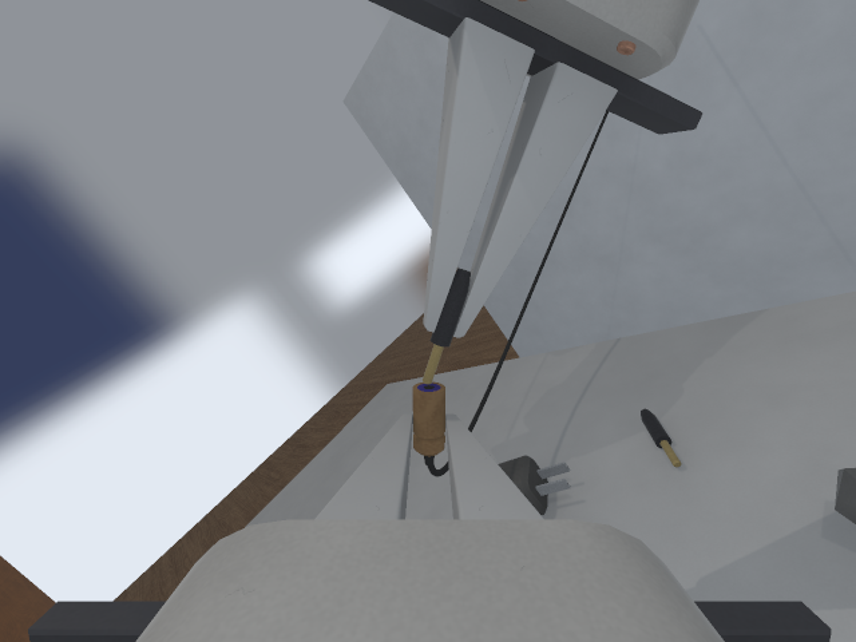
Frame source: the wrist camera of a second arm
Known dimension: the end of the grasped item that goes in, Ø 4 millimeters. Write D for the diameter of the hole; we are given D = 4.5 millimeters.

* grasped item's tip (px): [426, 382]
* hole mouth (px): [429, 387]
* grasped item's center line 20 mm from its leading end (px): [441, 338]
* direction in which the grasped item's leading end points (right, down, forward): [-0.30, 0.91, 0.28]
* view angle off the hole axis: 69°
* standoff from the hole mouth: 1.3 mm
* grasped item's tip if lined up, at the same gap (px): [429, 384]
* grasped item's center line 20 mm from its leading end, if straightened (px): [426, 335]
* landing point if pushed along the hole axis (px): [426, 385]

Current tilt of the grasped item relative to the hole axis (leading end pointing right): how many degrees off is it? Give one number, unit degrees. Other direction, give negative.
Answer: -17

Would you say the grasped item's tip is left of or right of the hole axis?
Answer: left

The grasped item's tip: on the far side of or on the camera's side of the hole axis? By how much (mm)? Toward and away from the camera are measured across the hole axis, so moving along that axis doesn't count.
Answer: 1.8 mm to the far side
